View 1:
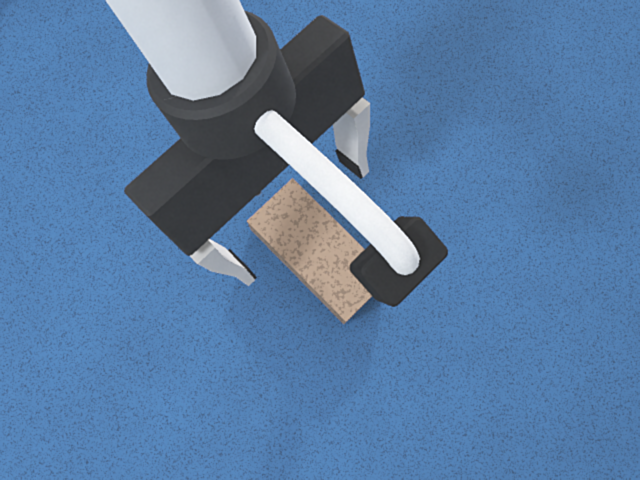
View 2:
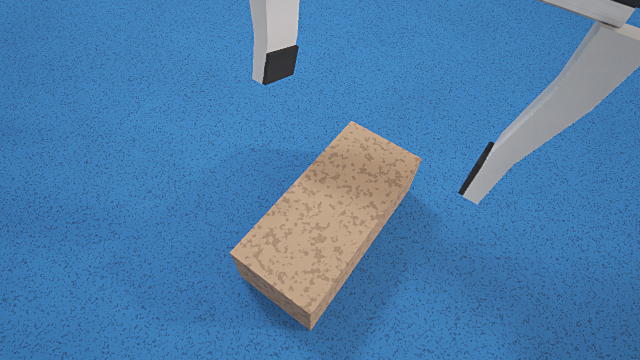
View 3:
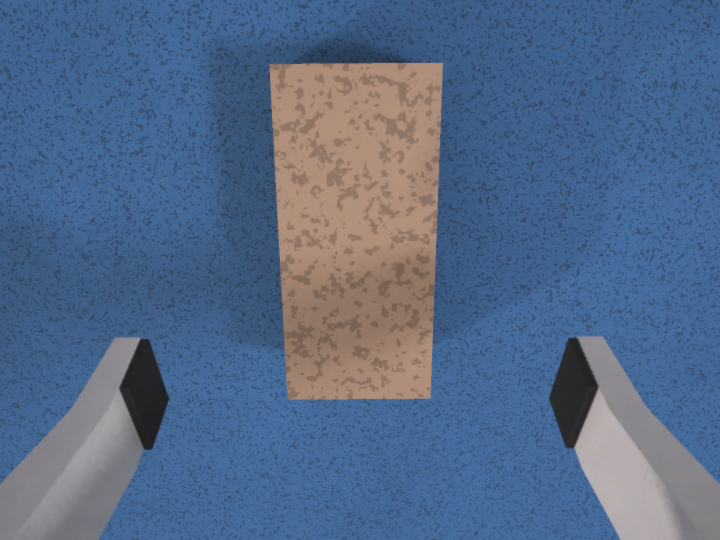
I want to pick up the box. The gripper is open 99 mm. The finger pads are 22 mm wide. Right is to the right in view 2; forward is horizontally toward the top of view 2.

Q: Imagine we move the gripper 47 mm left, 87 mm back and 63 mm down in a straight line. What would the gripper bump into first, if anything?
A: Nothing
